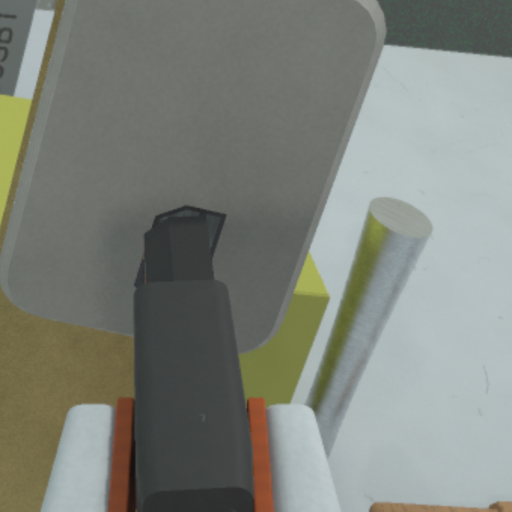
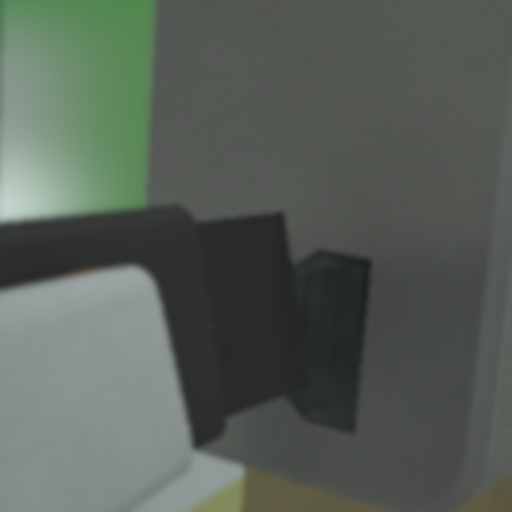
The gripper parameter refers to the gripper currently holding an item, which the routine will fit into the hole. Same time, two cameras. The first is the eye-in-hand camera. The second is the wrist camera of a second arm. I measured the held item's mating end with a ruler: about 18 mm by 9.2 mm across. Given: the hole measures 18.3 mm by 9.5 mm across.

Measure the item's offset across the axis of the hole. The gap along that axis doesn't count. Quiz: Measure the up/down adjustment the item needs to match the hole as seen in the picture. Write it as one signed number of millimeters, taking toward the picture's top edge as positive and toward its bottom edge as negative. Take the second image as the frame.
-5 mm
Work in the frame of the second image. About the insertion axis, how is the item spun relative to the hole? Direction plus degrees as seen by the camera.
CCW 16°
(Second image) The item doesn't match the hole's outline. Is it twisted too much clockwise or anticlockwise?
anticlockwise
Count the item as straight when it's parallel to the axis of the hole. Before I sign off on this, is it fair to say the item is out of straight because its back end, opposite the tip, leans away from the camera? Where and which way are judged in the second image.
No
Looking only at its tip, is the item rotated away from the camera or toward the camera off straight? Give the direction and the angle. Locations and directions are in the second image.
Away from the camera, 2°
